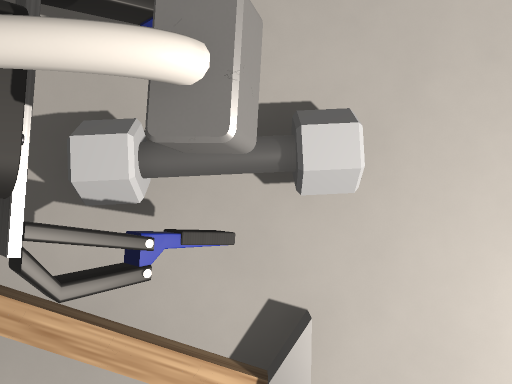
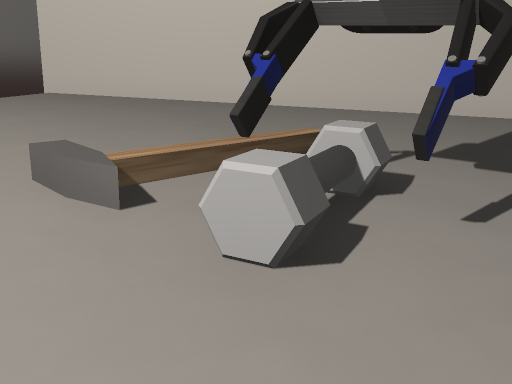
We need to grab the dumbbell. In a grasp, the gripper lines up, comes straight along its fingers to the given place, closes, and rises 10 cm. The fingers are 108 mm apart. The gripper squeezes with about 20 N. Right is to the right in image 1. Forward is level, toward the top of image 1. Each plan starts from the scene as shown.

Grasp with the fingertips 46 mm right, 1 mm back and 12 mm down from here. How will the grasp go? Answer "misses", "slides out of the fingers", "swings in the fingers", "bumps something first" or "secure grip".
slides out of the fingers

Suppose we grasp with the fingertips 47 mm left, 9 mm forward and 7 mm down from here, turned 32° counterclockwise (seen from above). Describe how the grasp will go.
It slips out of the fingers as they lift.

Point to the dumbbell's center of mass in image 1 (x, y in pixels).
(218, 156)
